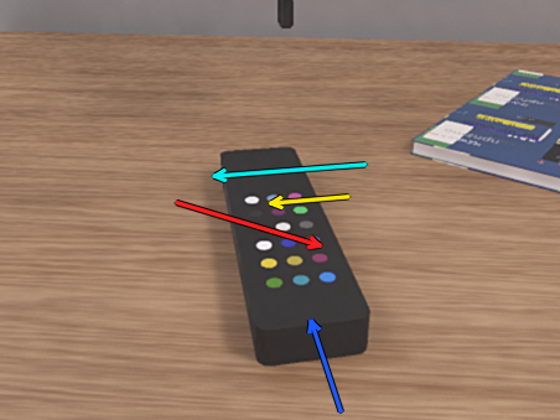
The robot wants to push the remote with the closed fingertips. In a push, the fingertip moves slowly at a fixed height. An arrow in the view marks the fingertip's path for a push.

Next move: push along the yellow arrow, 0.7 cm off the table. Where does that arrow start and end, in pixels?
From (347, 196) to (271, 203)

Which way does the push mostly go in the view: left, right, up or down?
left

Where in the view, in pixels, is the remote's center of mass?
(279, 231)

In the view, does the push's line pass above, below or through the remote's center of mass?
Above it

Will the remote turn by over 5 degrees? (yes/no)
yes
